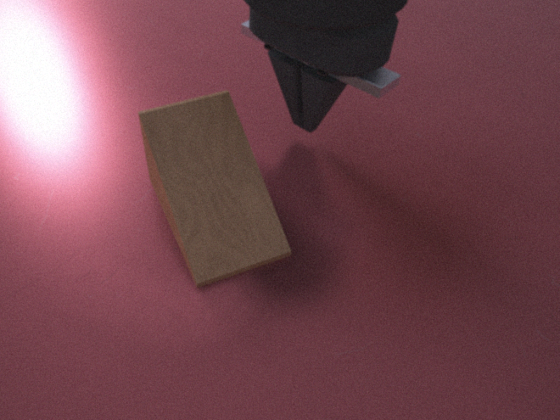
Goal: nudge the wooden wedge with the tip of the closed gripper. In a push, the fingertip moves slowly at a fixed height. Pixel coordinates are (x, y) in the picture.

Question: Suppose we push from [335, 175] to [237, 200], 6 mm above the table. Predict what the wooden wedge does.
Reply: It slides, and turns clockwise by about 5° (seen from above).
